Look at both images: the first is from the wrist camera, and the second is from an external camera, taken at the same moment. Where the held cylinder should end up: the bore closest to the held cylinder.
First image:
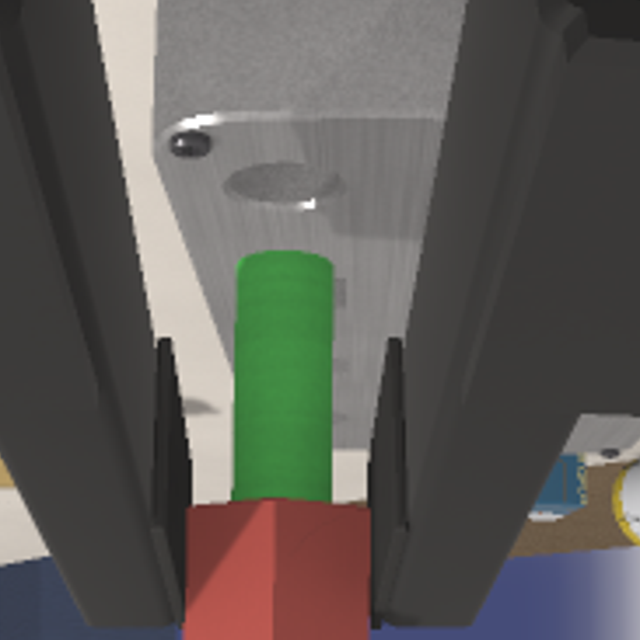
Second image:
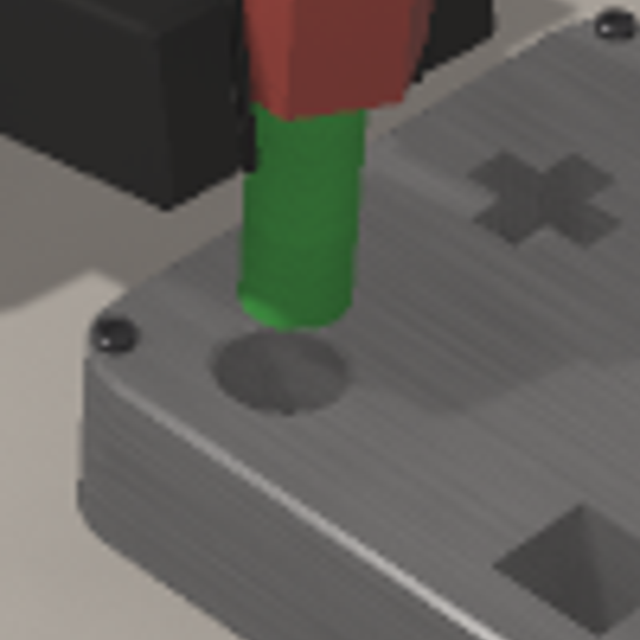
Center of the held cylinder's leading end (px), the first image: (285, 266)
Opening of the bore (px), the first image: (285, 187)
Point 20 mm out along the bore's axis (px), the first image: (285, 330)
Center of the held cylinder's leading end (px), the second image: (295, 293)
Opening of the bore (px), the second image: (282, 366)
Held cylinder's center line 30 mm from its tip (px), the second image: (310, 72)
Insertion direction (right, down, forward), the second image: [-0.04, 0.75, 0.66]
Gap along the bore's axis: 1.09 cm
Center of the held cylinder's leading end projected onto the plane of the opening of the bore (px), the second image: (288, 370)
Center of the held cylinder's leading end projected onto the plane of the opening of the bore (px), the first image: (284, 190)

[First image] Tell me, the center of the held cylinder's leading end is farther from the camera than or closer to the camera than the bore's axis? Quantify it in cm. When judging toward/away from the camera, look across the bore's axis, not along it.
Farther, 0.10 cm

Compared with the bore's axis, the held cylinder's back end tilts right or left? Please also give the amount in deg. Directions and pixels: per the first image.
Left, 0.8°
